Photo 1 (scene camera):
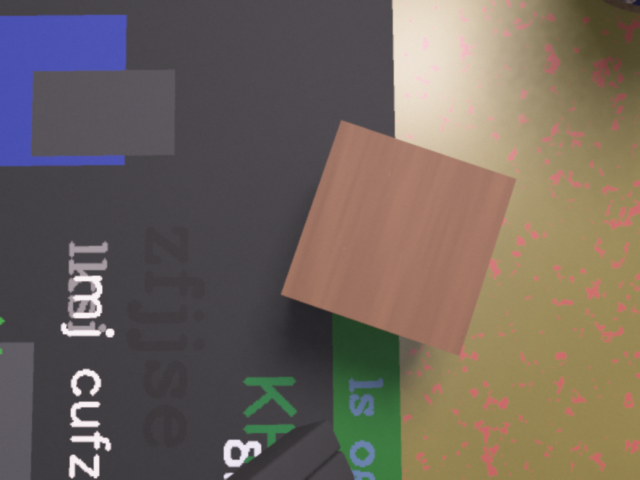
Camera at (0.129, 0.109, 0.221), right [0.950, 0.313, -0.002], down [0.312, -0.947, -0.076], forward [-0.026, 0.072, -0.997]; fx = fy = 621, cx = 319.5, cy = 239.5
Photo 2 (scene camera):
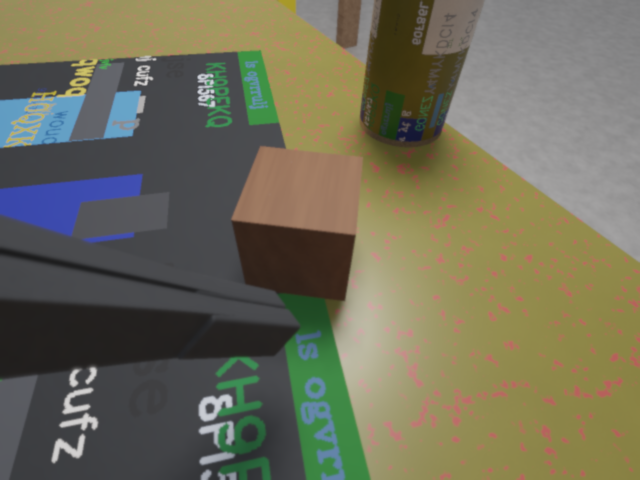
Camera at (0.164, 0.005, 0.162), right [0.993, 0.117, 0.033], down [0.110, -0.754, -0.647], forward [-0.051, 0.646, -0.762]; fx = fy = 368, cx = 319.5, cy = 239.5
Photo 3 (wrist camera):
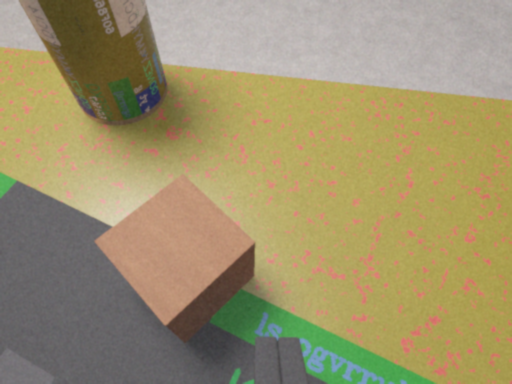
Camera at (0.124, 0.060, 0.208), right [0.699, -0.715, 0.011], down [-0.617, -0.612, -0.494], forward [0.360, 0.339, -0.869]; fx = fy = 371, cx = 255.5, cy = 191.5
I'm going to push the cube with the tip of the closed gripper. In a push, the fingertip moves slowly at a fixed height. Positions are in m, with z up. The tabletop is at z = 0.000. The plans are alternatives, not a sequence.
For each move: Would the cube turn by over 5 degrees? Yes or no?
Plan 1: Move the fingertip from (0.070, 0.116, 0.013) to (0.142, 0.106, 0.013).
Yes
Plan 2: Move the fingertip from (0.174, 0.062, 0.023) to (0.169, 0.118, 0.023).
Yes
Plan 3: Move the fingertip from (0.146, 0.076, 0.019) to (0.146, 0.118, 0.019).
No
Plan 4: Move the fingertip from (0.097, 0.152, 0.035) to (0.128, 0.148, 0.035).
Yes
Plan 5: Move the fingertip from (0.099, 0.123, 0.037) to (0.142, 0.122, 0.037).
Yes
